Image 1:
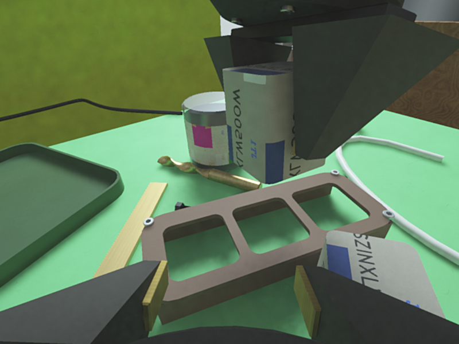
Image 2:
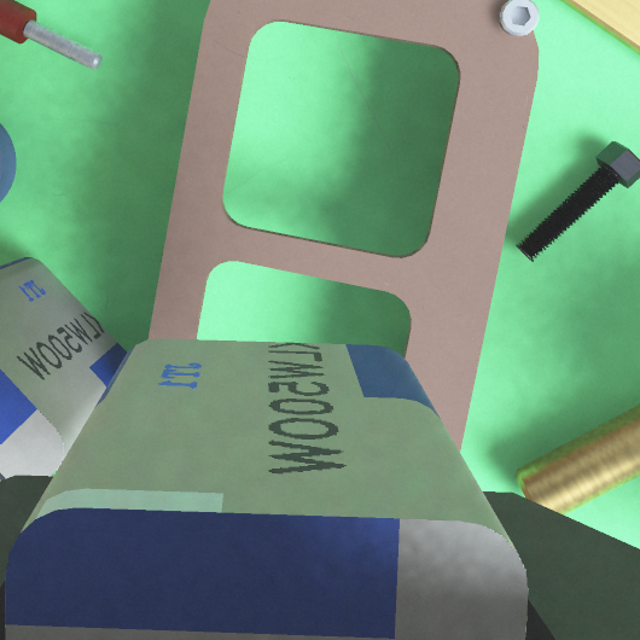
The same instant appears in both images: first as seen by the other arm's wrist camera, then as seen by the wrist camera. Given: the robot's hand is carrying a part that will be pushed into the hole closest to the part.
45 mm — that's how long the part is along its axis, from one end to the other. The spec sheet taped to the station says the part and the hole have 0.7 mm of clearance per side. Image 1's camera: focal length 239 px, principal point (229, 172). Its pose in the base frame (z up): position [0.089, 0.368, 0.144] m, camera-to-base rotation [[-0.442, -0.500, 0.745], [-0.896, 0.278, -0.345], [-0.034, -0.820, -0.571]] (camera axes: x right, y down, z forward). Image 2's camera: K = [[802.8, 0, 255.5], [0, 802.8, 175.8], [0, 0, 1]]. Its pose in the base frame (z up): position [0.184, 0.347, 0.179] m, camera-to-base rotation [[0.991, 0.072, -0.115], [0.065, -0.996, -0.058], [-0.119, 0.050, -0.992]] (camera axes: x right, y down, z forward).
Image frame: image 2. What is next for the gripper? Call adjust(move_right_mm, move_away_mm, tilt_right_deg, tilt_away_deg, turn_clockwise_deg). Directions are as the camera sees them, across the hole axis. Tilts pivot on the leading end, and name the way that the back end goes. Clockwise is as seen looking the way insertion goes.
adjust(0.3, 0.1, -6, 0, 9)
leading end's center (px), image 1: (274, 159)
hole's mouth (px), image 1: (269, 221)
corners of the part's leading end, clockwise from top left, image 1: (225, 156), (280, 140), (329, 163), (266, 187)
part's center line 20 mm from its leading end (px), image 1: (275, 122)
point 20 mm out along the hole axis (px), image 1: (271, 198)
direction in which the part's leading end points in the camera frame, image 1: [0.07, 0.87, 0.48]
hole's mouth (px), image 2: (292, 378)
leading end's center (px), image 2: (263, 485)
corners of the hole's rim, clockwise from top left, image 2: (208, 255), (417, 297), (376, 502), (173, 455)
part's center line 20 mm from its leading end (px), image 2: (262, 572)
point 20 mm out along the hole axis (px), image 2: (283, 414)
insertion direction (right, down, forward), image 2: [0.12, -0.05, 0.99]
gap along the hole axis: 4.7 cm
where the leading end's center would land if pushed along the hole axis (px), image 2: (290, 377)
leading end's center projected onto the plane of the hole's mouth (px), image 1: (269, 222)
